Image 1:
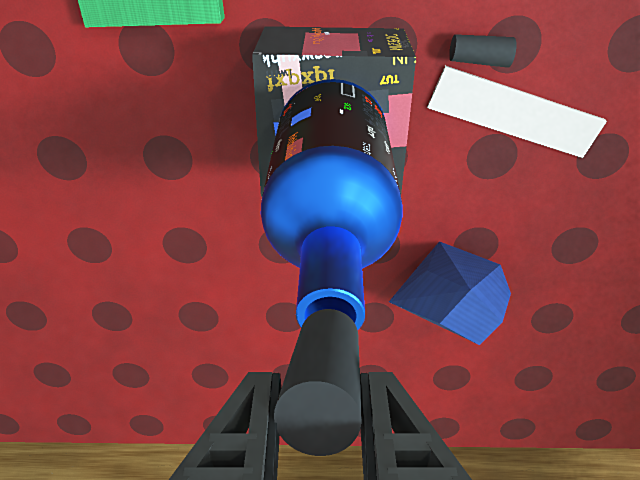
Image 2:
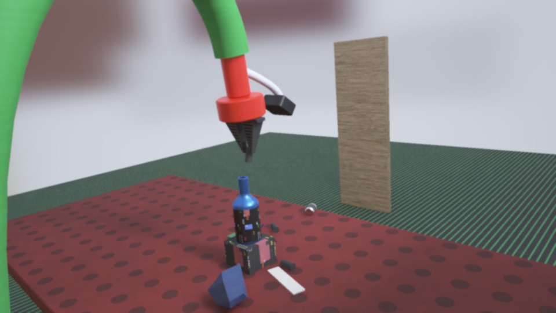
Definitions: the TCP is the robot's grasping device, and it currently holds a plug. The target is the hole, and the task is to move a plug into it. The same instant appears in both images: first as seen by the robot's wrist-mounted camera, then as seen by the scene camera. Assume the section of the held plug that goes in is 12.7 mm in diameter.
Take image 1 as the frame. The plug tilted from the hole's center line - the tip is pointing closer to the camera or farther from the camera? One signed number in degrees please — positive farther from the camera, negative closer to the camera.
17

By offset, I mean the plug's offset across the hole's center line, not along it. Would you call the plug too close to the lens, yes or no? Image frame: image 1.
Yes

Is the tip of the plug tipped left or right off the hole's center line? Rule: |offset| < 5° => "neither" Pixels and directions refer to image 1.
neither

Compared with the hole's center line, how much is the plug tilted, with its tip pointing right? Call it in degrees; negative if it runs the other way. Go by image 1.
3
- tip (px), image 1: (329,335)
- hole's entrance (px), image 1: (330,316)
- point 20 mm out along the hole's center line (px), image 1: (329,377)
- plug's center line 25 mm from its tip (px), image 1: (318,410)
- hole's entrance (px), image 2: (242,177)
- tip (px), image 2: (248,162)
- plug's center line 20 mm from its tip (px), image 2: (249,151)
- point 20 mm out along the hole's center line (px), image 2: (241,166)
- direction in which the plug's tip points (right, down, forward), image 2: [-0.08, 1.00, -0.03]
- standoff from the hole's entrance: 23.2 mm
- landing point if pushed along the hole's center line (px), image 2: (249,175)
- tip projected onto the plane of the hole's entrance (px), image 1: (330,265)
